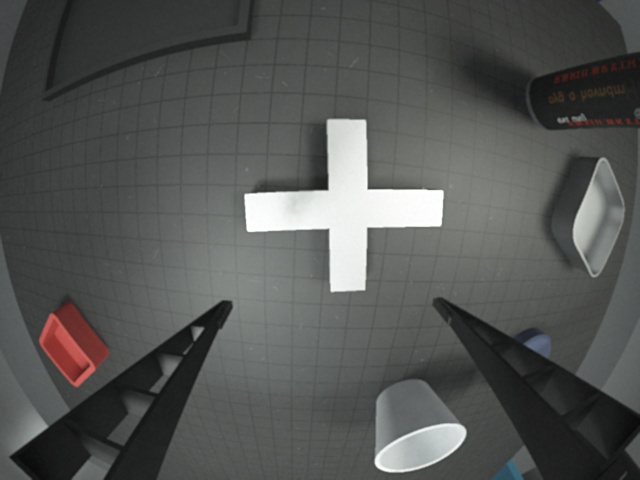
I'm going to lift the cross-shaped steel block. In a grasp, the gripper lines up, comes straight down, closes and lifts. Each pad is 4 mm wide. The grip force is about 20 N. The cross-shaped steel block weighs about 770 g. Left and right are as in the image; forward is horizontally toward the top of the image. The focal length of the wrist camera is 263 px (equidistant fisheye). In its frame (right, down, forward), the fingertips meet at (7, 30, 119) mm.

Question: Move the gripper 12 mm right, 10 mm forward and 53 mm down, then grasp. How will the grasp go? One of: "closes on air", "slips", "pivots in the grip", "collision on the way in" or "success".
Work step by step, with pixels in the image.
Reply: Open fingertips: (272, 249) and (419, 249)
Their height above the table: 26 mm
Way in: clear.
Between the pads: nothing. They close 9 mm short of it.
Answer: closes on air

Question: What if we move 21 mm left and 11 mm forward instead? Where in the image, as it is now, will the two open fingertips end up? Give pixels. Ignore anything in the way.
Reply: (190, 282) and (395, 283)

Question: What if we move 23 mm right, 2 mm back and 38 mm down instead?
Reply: (287, 277) and (439, 274)
